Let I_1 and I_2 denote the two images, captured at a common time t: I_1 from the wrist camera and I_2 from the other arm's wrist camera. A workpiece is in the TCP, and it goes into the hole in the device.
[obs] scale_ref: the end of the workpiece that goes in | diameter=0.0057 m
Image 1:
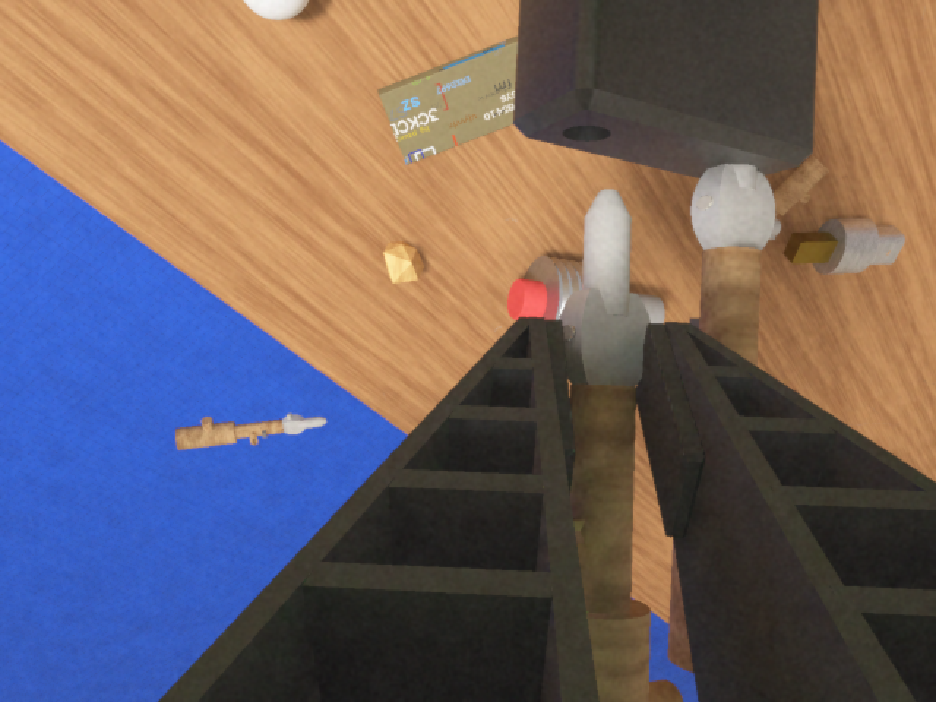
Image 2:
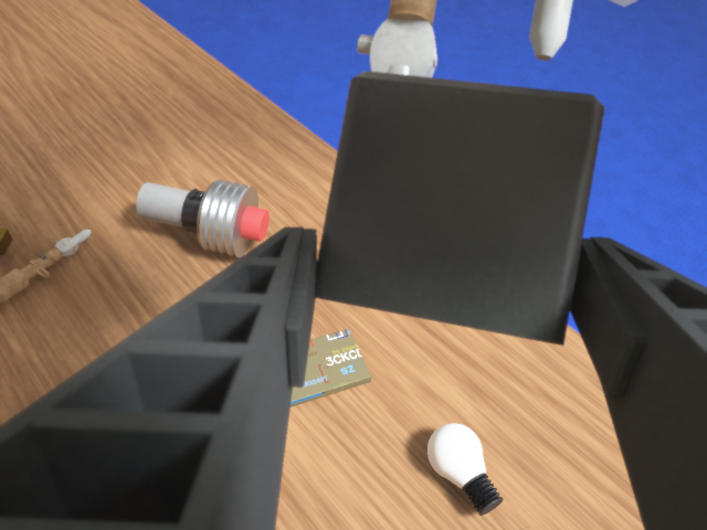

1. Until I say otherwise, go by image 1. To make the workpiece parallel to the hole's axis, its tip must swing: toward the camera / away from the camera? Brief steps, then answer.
If it were straight, the workpiece would be seen about 76° from end-on
It's seen about 74° from end-on
Its rear end leans 76 - 74 = 2° toward the camera, so its tip points away from the camera
=> toward

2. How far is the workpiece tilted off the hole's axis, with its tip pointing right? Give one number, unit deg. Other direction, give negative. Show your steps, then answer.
Tip at x=608, y=192
50 mm back along its center line: x=597, y=606
If it were straight, that would be at x=588, y=601
The difference has a component of 8.3 px right
At about 8.5 px/mm, that's 8.3 / 8.5 = 1.0 mm
Its rear end leans asin(1.0 / 50) = 1° that way, so its tip points left
=> -1

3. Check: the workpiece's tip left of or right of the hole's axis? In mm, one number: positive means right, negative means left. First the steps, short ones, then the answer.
Tip at x=608, y=192, hole at x=586, y=133
Gap along the axis ≈ 7.1 mm
Pushed straight in, it lands at x=611, y=135
Its miss has a component of 24.7 px right
Scale that way ≈ 8.19 px/mm
Offset = 24.7 / 8.19 = 3.0 mm
=> 3.0
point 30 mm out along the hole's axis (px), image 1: x=574, y=376
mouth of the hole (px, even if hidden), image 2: x=552, y=105
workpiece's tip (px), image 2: x=543, y=57
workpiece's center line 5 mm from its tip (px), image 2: x=549, y=27
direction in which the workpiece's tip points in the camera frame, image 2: [-0.18, 0.98, 0.01]
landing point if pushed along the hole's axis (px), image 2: x=536, y=100

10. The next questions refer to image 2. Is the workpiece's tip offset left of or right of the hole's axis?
left

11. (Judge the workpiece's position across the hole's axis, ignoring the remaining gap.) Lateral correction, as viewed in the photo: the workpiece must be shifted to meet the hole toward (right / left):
Right
